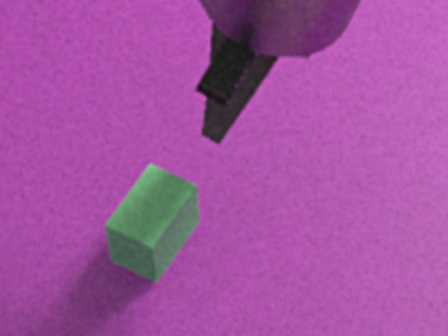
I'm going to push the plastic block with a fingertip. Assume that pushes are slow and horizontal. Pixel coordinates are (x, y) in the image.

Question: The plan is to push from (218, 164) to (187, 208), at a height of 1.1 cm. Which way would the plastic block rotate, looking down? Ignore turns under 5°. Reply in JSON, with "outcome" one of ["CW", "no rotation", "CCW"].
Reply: {"outcome": "CW"}
